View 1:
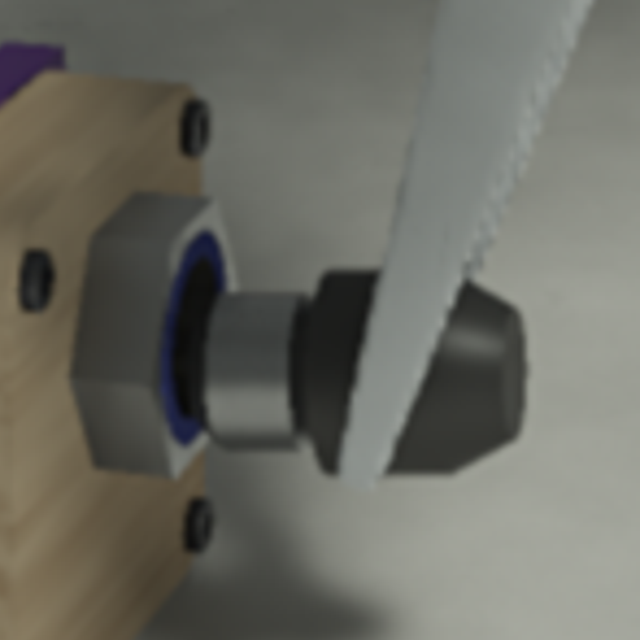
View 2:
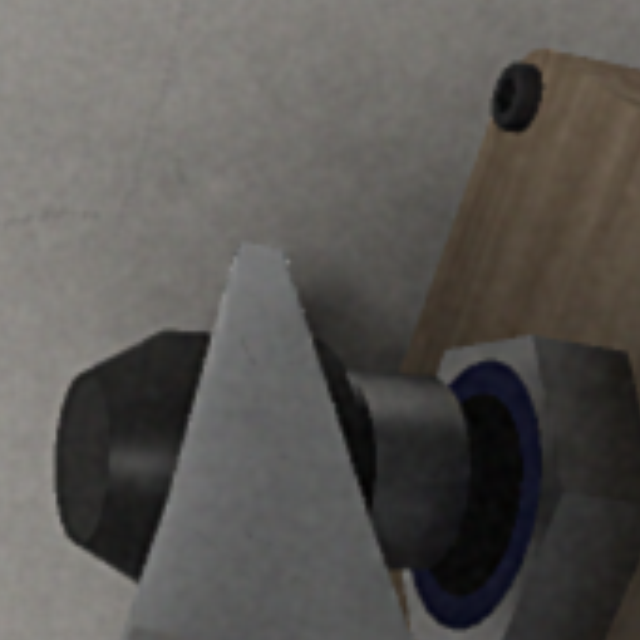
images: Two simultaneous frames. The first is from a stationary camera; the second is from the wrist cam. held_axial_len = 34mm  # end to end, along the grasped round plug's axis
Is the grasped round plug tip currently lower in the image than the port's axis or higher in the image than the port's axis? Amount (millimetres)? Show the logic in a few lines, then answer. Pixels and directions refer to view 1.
Tip at (203, 371), port at (195, 337)
Gap along the axis ≈ 0.8 mm
Pushed straight in, it lands at (196, 370)
Its miss has a component of 32.5 px down in the image
Scale that way ≈ 9.23 px/mm
Offset = 32.5 / 9.23 = 3.5 mm
Answer: Lower, 3.5 mm
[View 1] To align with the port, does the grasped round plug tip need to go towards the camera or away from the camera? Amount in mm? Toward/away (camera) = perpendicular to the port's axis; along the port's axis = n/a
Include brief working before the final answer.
View 1: tip at (203, 371), port at (195, 337)
View 2: tip at (446, 473), port at (469, 494)
Let g be the gap along the axis, d the offset away from view 1's camera, and s the offset downward in view 1
s ≈ 3.5 mm
In view 1 it looks 1.2 mm out along the axis: 0.96 g + 0.29 d = 1.2
In view 2 it looks -1.5 mm across the axis (down is positive): 0.68 d - 0.73 s = -1.5
Solving: g = 0.8 mm, d = 1.6 mm
Answer: Towards, 1.6 mm
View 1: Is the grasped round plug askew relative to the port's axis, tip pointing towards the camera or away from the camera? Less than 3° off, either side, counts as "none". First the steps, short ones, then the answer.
If it were straight, the grasped round plug would be seen about 73° from end-on
It's seen about 75° from end-on
Its rear end leans 75 - 73 = 2° away from the camera, so its tip points towards the camera
Answer: none
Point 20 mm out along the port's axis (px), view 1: (373, 356)
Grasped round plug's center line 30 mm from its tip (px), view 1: (475, 373)
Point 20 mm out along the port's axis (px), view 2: (258, 463)
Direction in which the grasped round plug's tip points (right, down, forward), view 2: [0.95, 0.04, 0.31]
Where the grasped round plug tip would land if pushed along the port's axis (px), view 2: (454, 474)
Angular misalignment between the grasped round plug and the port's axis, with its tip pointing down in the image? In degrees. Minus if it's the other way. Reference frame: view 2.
-5
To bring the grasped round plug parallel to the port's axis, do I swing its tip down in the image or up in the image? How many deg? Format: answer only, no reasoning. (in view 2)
Down, 5°
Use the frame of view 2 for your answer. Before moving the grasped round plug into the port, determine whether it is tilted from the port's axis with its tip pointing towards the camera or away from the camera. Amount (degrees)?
Away, 2°
